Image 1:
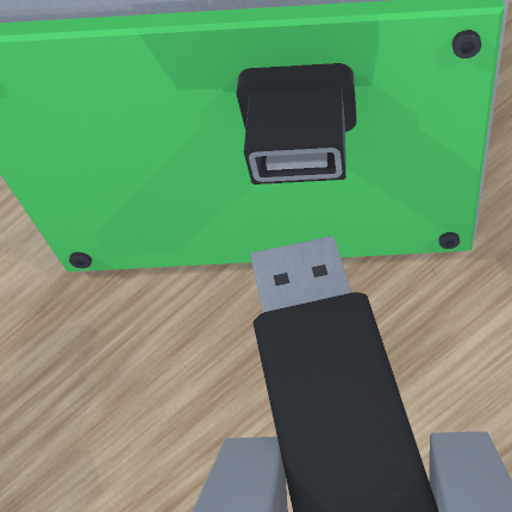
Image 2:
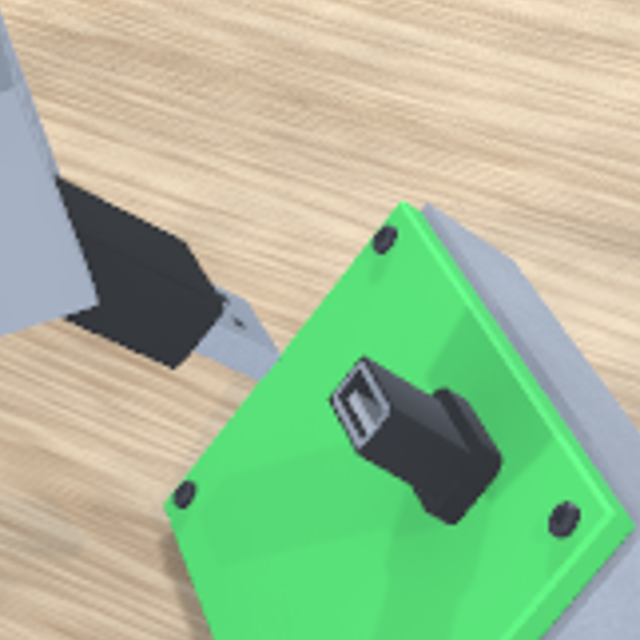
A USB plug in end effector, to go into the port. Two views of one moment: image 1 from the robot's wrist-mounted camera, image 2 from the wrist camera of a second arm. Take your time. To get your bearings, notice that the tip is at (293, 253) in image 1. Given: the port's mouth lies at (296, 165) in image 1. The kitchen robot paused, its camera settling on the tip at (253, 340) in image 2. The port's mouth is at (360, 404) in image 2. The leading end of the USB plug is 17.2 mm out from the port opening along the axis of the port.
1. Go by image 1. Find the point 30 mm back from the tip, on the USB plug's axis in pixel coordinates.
(345, 446)

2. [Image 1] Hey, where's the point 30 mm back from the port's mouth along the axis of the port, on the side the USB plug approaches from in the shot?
(290, 330)

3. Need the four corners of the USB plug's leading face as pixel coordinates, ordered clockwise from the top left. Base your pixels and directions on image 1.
(249, 252), (333, 234), (334, 253), (253, 271)

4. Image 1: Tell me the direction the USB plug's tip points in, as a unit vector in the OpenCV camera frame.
[-0.27, -0.79, 0.55]

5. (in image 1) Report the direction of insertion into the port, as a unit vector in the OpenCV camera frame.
[-0.04, -0.82, 0.57]

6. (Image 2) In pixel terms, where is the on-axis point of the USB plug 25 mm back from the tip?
(96, 264)

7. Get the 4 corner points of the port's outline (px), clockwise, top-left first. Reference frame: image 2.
(359, 367), (384, 412), (361, 441), (337, 395)

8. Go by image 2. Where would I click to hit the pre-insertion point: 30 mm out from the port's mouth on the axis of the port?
(169, 290)

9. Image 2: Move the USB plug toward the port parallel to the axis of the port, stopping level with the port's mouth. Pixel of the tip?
(360, 404)

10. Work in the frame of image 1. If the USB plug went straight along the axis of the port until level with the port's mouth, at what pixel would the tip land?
(296, 165)

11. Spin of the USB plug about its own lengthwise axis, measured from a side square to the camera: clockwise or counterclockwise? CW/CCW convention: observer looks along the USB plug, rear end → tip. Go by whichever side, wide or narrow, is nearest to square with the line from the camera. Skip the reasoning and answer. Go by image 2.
Clockwise

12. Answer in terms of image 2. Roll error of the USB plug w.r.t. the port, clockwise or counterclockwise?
Clockwise

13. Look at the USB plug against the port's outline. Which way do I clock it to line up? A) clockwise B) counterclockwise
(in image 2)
B

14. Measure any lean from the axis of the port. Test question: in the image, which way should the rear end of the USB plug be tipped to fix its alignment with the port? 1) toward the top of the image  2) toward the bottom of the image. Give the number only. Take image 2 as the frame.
1

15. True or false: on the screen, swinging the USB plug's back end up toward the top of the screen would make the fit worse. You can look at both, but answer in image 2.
False

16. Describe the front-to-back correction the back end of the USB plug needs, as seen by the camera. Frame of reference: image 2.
Leaning away from the camera

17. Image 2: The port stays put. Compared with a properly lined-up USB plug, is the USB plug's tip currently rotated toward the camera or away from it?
The tip is rotated 13° away from the camera.
